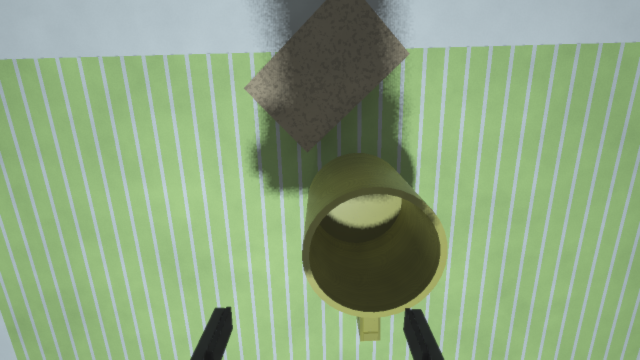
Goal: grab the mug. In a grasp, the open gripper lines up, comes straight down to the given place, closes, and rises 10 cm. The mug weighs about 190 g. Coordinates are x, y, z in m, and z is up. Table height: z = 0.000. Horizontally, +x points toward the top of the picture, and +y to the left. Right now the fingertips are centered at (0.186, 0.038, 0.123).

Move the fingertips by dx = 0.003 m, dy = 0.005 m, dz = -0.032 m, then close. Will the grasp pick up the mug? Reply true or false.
false
